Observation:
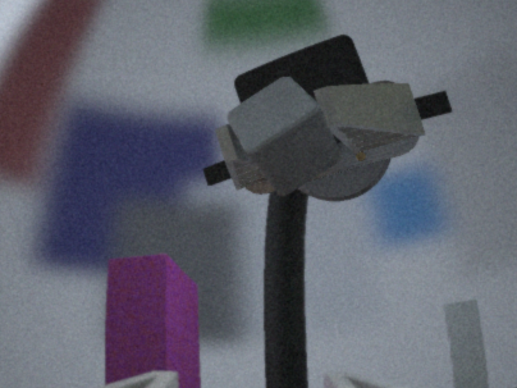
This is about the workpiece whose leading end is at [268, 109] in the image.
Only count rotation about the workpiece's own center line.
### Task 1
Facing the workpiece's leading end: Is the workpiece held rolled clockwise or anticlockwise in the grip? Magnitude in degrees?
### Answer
anticlockwise, 22°

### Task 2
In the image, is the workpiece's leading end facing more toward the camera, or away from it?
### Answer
toward

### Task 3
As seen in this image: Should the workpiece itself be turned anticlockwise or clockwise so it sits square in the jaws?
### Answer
clockwise

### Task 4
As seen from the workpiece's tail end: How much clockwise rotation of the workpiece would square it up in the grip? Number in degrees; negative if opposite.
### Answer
-22

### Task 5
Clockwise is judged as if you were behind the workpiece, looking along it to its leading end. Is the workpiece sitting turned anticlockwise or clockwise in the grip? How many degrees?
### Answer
clockwise, 22°
